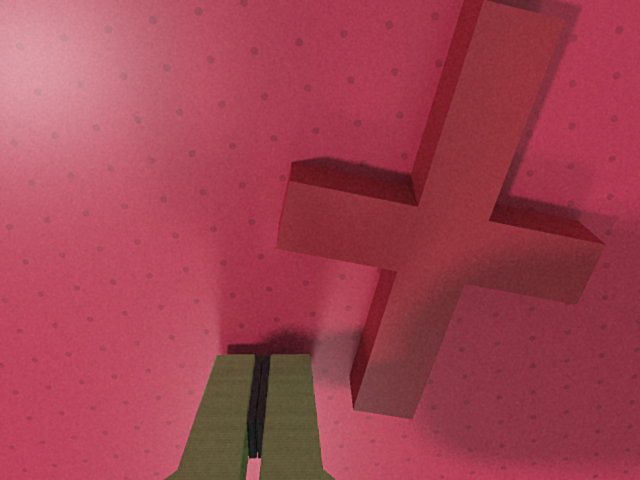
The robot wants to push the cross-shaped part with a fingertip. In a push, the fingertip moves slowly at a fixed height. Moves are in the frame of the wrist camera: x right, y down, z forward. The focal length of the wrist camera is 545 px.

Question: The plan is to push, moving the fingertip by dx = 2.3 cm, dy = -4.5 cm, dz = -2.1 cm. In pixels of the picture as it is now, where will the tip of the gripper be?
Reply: (369, 166)

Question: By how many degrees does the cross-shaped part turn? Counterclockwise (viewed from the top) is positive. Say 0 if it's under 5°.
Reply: -29

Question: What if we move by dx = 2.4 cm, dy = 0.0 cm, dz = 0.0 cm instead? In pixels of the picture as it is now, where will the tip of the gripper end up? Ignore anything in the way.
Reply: (365, 371)
